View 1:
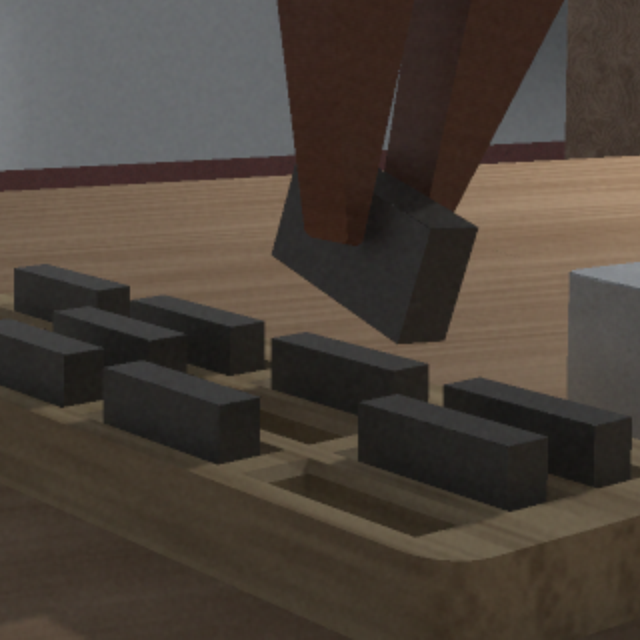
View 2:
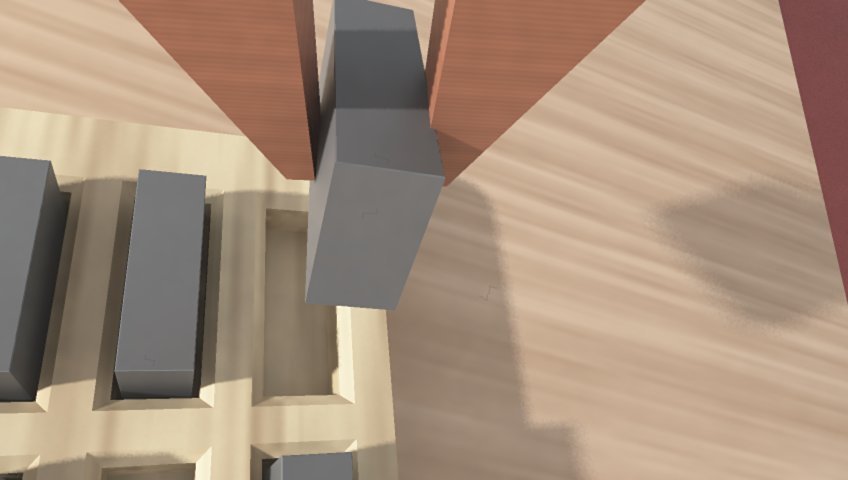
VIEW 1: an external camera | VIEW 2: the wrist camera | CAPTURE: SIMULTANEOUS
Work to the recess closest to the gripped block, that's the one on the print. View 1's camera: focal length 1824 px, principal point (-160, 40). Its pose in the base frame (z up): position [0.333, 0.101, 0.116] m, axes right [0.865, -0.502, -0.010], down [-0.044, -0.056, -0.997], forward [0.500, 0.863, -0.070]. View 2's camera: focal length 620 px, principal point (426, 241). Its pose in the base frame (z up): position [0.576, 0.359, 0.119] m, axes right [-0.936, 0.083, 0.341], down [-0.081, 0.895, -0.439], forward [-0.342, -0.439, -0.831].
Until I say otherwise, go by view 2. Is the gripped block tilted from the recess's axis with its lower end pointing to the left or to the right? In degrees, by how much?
Right, 9 degrees
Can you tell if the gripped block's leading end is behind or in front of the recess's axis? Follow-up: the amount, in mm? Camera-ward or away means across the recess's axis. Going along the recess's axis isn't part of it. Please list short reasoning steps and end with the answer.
View 2: lower end at (348, 207), recess at (303, 292)
View 1: lower end at (354, 296), recess at (358, 494)
Let g be the gap along the axis, d the offset away from view 2's camera, and s the offset to the right in view 2
s ≈ 0.5 mm
In view 2 it looks 12.3 mm out along the axis: 0.4 g + 0.91 d - 0.01 s = 12.3
In view 1 it looks 32.2 mm out along the axis: 0.95 g - 0.28 d - 0.12 s = 32.2
Solving: g = 33.6 mm, d = -1.2 mm
Answer: In front, 1.2 mm
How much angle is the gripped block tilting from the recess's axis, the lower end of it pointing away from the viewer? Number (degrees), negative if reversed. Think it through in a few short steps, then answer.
Lower end at (348, 207)
20 mm back along its center line: (381, 73)
If it were straight, that would be at (394, 112)
The difference has a component of 34.5 px away from the viewer
At about 7.04 px/mm, that's 34.5 / 7.04 = 4.9 mm
Its tail end leans asin(4.9 / 20) = 14° that way, so its lower end points toward the viewer
Answer: -14
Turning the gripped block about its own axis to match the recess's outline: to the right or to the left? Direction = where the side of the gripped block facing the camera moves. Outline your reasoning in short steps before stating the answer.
Across its lower end, its midline runs from (308, 202) to (386, 212)
Matched to the recess, that would run from (308, 204) to (385, 209)
So it's rolled about 5° to the left
Answer: Right
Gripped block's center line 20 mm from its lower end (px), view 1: (385, 187)
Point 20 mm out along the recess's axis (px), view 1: (359, 377)
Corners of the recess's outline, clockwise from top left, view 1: (256, 474), (309, 462), (468, 517), (414, 531)
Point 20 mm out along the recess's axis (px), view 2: (326, 243)
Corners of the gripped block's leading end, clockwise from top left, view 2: (311, 126), (379, 136), (394, 311), (304, 304)
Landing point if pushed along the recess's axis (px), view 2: (302, 300)
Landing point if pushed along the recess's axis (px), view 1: (352, 492)
